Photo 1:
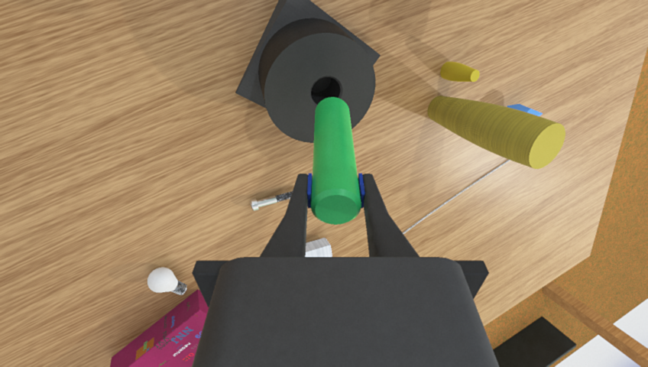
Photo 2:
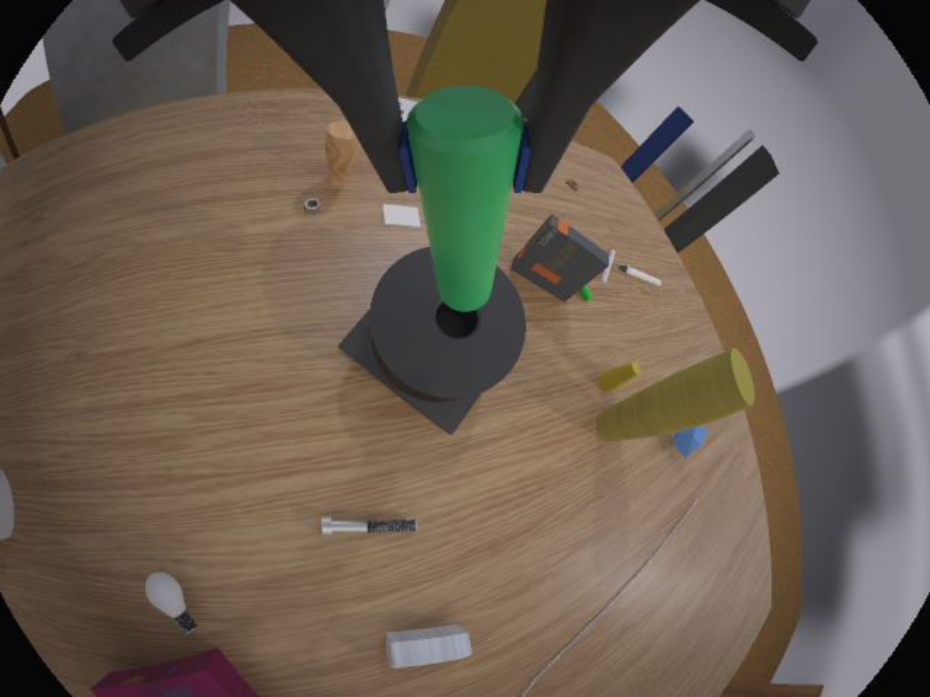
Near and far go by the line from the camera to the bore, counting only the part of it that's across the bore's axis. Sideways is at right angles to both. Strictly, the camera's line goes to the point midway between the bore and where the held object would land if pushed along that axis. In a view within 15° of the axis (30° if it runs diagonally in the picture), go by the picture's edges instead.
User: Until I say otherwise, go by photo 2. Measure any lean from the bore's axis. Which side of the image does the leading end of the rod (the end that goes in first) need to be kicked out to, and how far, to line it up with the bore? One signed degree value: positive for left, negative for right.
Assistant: 15°
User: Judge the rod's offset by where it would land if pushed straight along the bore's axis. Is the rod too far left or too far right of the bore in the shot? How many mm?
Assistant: Left, 5.1 mm
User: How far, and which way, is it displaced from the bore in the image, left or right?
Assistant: 5.1 mm left
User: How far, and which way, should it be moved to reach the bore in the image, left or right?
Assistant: 5.1 mm right
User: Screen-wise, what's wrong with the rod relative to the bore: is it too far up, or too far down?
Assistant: It's too far up on the screen.
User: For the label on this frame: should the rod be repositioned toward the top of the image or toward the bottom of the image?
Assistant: Bottom
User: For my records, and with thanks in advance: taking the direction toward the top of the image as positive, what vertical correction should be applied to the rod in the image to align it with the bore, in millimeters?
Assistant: -2.0 mm
